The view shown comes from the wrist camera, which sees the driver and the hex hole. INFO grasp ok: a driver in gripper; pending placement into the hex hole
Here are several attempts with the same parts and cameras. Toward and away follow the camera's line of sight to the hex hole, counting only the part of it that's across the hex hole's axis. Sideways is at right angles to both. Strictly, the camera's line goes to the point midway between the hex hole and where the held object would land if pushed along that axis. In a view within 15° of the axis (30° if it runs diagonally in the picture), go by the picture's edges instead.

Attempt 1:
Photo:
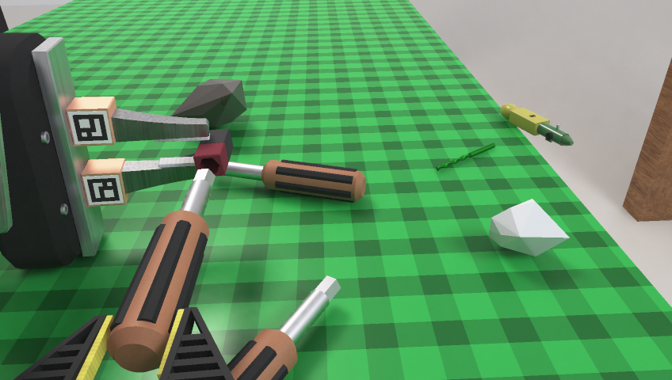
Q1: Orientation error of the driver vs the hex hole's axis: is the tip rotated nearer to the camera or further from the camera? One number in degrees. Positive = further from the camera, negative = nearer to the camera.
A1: 0

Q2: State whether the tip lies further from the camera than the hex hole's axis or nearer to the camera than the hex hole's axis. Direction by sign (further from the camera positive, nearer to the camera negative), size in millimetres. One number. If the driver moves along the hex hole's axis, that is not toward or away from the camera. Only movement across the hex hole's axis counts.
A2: 0.0

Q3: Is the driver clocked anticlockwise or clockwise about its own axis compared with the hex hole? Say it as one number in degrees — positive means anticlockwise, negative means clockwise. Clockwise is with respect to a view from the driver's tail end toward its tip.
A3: 0
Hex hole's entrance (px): (209, 166)
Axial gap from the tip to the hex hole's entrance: 8.8 mm

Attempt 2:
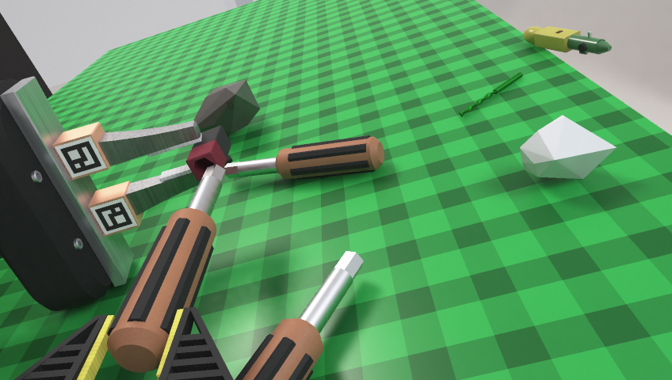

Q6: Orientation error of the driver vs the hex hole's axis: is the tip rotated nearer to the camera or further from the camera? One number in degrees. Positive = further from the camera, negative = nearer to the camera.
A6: -2

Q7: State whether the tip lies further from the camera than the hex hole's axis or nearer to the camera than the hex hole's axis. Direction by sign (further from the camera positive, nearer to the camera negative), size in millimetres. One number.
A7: 0.2

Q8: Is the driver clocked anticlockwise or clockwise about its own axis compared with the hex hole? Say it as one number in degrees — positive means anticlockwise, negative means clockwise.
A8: 2
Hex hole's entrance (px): (204, 167)
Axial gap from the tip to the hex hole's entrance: 0.4 mm

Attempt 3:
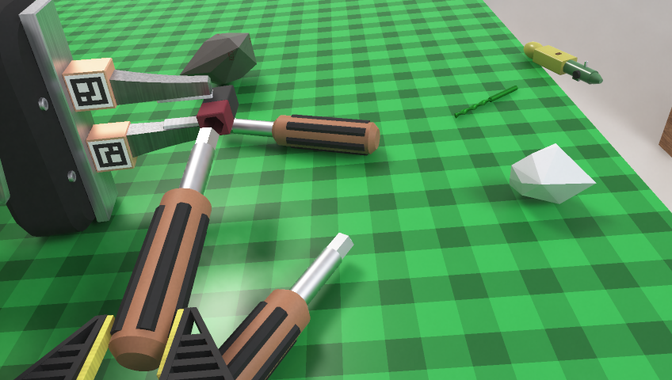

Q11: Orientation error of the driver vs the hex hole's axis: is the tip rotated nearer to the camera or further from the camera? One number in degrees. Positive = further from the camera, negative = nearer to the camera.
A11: -9

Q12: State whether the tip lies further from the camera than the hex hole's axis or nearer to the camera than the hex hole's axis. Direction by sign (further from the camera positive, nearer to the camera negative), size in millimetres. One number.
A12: -3.3

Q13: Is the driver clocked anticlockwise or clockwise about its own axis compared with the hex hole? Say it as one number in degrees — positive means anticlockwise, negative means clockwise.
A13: -4
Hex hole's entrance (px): (213, 125)
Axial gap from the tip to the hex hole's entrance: 12.9 mm
